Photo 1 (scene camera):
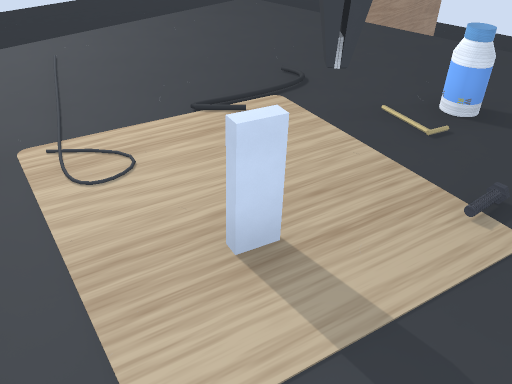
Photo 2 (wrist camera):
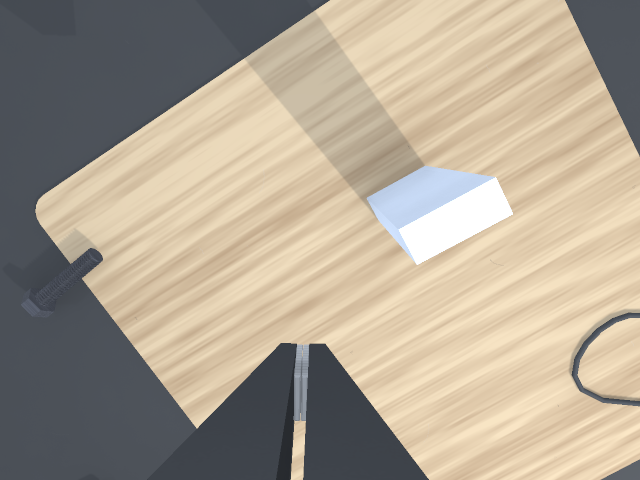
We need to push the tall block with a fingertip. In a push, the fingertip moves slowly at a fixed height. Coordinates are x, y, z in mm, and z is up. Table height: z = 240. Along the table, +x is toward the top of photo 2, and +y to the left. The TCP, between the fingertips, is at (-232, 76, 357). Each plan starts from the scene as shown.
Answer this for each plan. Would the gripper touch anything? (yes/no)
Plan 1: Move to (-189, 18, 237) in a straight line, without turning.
yes
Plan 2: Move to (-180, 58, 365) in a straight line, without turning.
no
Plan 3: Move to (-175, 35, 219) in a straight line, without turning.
yes
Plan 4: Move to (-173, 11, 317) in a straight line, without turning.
yes
